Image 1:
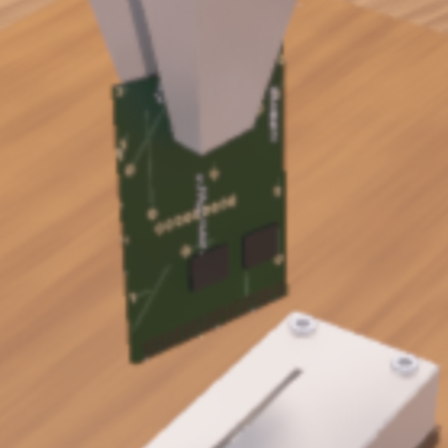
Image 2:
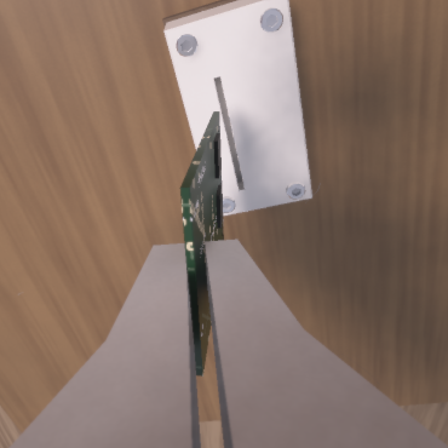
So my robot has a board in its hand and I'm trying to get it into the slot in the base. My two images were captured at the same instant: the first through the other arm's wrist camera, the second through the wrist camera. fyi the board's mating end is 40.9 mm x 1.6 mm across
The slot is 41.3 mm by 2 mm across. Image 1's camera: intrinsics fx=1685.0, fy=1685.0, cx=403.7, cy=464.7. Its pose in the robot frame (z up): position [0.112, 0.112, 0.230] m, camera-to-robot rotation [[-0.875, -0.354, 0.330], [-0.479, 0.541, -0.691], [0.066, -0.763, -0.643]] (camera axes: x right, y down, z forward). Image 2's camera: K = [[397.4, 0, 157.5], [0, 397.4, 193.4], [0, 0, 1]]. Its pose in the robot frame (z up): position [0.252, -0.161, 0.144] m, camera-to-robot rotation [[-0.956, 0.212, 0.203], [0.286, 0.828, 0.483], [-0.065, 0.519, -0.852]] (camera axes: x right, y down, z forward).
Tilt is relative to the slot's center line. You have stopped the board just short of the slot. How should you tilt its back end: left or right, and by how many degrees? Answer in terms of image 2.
Right, 8°

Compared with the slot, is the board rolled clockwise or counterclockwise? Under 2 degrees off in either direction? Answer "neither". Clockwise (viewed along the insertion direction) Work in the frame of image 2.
Clockwise

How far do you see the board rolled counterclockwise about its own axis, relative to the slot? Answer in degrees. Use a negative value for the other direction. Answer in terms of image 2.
-10

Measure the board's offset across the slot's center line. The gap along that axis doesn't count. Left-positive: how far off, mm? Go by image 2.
5.7 mm

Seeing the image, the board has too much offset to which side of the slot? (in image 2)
The left

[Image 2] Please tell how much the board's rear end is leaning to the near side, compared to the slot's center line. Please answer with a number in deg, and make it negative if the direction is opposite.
8

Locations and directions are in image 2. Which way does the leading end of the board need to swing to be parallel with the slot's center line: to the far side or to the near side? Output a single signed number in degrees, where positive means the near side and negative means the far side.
8

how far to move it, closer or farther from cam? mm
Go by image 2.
closer, 2.9 mm

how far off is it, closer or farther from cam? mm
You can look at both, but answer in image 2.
farther, 2.9 mm
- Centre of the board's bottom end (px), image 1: (212, 329)
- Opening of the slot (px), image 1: (245, 421)
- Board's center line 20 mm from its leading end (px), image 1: (208, 229)
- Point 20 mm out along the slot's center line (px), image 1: (245, 339)
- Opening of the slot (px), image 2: (230, 138)
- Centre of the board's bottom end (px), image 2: (219, 181)
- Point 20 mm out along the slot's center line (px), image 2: (236, 166)
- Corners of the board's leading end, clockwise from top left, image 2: (213, 111), (219, 111), (223, 241), (218, 240)
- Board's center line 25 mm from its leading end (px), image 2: (209, 222)
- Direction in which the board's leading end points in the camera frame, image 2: [0.23, -0.42, 0.88]
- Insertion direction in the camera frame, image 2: [0.07, -0.52, 0.85]
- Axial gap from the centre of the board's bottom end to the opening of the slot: 21.6 mm
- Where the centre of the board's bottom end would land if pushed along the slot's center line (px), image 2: (214, 149)
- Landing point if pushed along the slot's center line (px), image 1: (212, 418)

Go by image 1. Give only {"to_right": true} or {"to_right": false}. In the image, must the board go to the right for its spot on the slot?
{"to_right": true}

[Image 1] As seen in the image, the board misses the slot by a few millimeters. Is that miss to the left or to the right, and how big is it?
To the left, 6.3 mm
